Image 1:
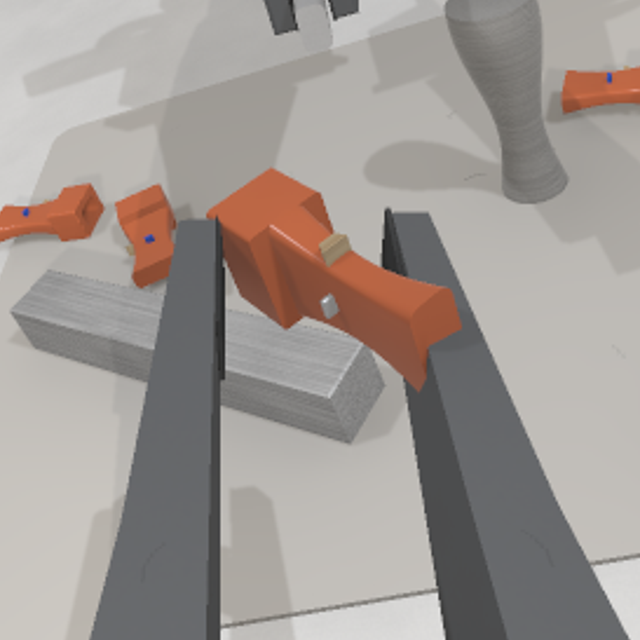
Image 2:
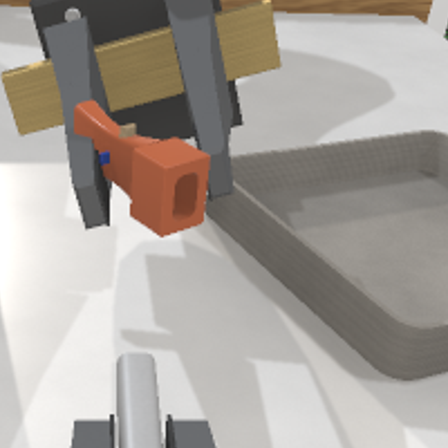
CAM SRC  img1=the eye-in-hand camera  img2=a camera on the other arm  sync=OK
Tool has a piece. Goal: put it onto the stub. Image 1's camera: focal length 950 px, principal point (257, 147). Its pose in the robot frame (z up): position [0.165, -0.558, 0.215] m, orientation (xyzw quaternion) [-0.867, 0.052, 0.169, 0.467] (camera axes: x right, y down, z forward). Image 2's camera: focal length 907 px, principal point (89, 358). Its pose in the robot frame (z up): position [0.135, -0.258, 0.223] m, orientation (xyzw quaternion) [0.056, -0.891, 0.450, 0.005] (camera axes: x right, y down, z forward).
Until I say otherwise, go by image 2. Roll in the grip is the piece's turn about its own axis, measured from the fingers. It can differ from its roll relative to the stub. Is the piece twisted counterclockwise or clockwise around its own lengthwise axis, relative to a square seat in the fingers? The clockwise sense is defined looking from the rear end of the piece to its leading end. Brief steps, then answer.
Across its leading end, its midline runs from (182, 231) to (188, 161)
Square in the fingers, that would run from (192, 226) to (178, 166)
So it's rolled about 20° counterclockwise
=> counterclockwise
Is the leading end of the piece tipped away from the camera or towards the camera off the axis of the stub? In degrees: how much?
away, 6 deg
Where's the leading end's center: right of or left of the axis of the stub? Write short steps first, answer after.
Leading end at (185, 197), stub at (135, 378)
Gap along the axis ≈ 65.7 mm
Pushed straight on, it lands at (218, 378)
Its miss has a component of 82.5 px right
Scale that way ≈ 5.98 px/mm
Offset = 82.5 / 5.98 = 13.8 mm
=> right
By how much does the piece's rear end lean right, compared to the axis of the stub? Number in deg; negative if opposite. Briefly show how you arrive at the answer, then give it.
Leading end at (185, 197)
30 mm back along its center line: (108, 150)
If it were straight, that would be at (175, 141)
The difference has a component of 67.2 px left
At about 4.02 px/mm, that's 67.2 / 4.02 = 16.7 mm
Its rear end leans asin(16.7 / 30) = 34° that way, so its leading end points right
=> -34
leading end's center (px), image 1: (256, 232)
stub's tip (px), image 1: (314, 28)
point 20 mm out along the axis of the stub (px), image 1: (321, 72)
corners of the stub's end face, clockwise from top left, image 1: (293, 10), (322, 1), (335, 47), (306, 55)
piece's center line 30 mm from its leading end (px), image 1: (386, 316)
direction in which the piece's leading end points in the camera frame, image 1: [-0.56, -0.28, 0.78]
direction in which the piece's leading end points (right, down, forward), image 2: [0.56, 0.50, -0.65]
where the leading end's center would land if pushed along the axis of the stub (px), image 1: (250, 46)
